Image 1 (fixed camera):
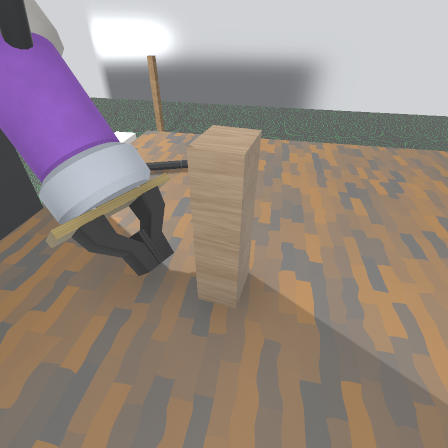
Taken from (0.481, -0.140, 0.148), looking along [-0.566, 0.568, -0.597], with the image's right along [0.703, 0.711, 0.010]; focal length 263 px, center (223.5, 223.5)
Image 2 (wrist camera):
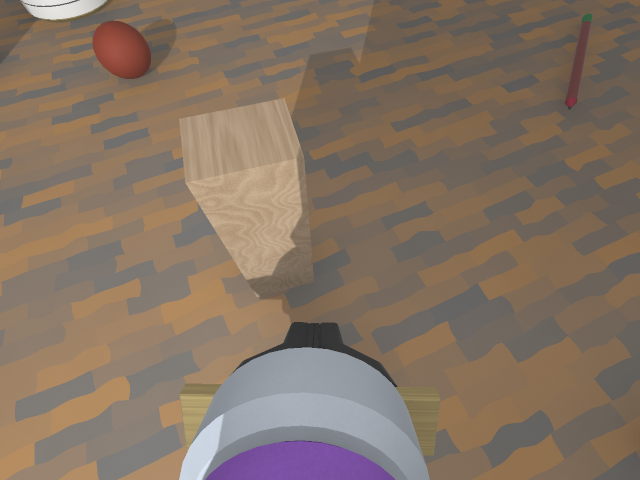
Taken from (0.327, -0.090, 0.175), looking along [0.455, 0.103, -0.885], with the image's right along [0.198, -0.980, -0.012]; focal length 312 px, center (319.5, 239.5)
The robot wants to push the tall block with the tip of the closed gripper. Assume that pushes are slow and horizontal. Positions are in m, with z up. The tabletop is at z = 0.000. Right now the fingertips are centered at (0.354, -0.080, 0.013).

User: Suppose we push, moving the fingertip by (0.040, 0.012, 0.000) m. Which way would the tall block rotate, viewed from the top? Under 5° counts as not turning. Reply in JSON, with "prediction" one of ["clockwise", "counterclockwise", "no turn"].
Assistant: {"prediction": "counterclockwise"}
